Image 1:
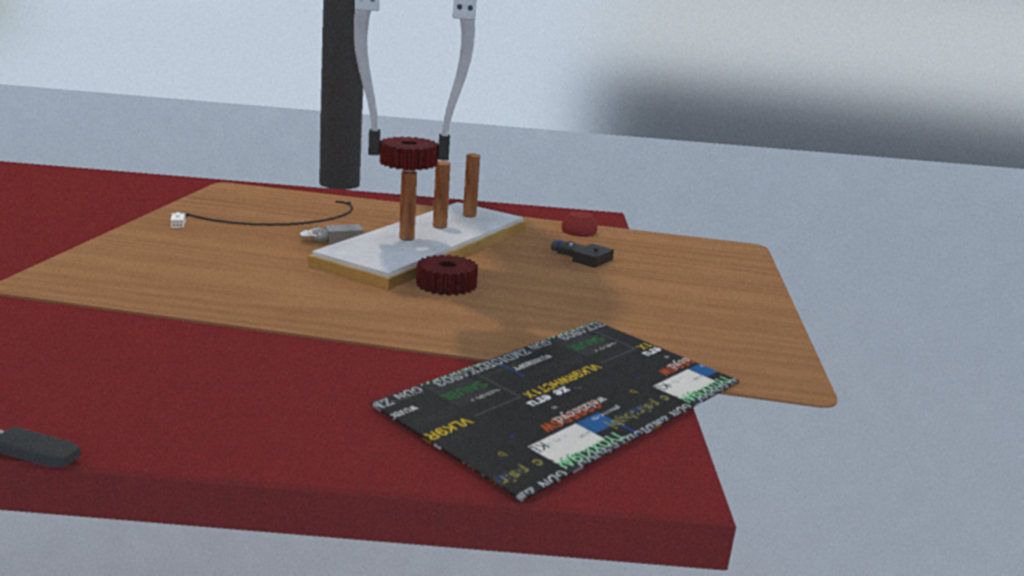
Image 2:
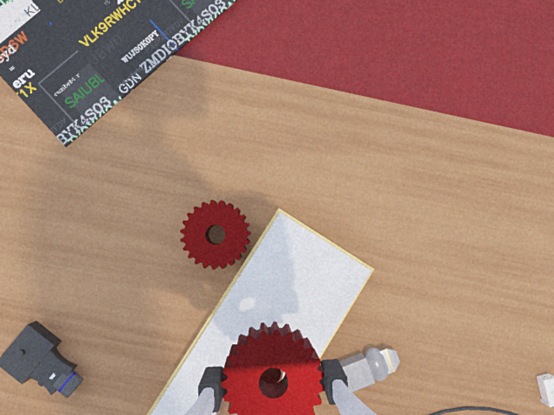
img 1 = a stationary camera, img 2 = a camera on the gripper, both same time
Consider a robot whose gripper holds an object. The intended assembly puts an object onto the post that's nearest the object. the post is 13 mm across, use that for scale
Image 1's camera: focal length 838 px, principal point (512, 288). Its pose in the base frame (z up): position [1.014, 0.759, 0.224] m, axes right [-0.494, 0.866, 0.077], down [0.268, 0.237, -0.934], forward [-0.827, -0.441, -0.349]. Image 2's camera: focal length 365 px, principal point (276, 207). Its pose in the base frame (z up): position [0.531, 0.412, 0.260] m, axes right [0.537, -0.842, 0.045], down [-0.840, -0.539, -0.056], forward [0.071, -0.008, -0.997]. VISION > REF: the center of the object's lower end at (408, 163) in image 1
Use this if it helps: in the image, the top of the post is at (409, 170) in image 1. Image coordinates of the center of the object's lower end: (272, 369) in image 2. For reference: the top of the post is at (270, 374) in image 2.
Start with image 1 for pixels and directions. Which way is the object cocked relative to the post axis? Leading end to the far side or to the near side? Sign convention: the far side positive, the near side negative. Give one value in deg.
2
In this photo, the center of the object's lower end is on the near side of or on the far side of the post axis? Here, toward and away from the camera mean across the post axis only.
Near side
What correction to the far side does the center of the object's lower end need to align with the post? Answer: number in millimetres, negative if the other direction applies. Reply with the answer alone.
4.7
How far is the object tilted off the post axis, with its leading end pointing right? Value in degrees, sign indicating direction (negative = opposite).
0
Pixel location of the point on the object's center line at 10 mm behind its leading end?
(408, 150)
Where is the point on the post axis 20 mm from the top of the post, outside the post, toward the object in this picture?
(410, 146)
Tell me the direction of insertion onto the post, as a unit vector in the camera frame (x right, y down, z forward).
[-0.08, 0.93, 0.35]
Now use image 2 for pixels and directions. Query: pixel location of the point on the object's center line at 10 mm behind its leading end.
(272, 377)
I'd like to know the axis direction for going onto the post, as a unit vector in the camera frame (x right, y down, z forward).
[-0.04, 0.06, 1.00]
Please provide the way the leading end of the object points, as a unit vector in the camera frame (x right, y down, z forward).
[-0.05, 0.08, 1.00]
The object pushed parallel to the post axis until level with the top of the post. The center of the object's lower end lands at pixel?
(271, 364)
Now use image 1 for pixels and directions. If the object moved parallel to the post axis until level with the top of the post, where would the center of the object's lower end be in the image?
(408, 171)
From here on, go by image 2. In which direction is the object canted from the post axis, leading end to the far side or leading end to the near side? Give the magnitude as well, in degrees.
2° to the far side
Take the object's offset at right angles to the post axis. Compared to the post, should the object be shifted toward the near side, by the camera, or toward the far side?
Toward the far side, 4.7 mm.
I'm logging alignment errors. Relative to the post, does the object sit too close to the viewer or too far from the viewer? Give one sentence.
It sits too close to the viewer.
